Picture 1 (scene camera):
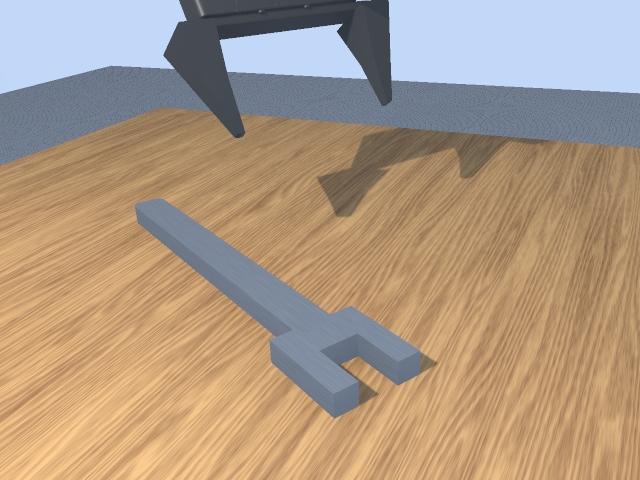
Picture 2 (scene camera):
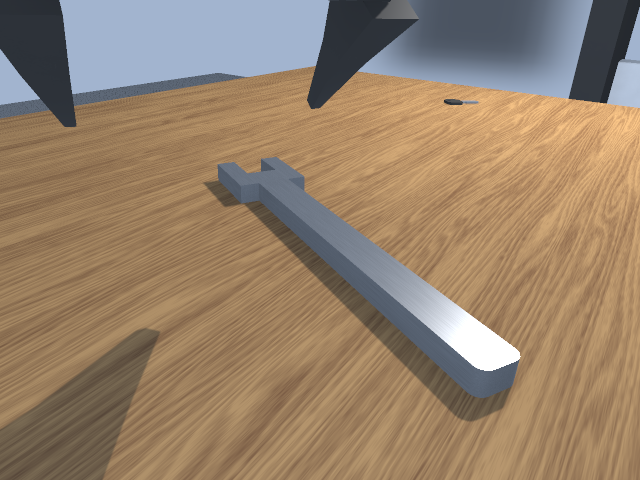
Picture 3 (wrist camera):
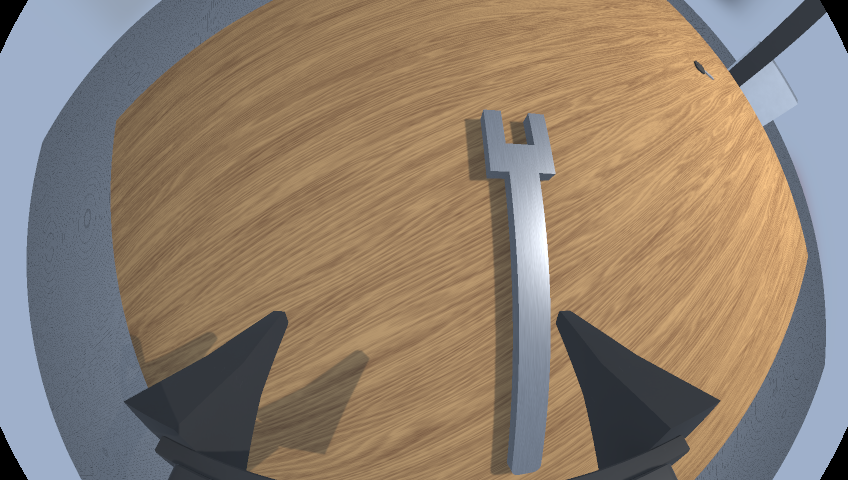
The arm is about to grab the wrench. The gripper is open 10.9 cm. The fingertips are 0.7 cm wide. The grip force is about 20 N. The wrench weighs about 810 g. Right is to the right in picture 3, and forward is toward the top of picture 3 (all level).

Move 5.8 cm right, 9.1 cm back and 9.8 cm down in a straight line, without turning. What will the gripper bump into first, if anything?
The table
